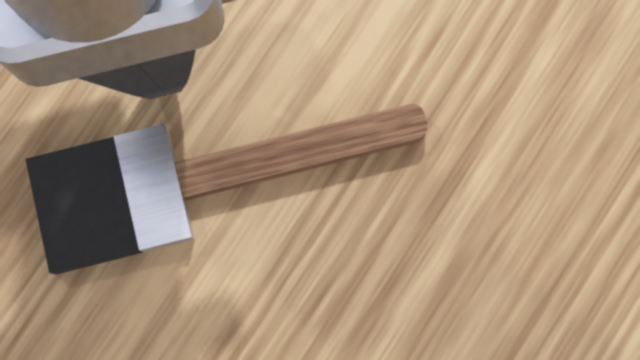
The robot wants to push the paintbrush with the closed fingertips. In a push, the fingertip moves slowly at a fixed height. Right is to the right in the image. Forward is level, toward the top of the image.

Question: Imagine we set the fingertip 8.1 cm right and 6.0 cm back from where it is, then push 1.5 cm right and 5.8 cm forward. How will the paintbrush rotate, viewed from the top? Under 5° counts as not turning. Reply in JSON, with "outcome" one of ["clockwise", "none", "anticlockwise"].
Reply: {"outcome": "anticlockwise"}
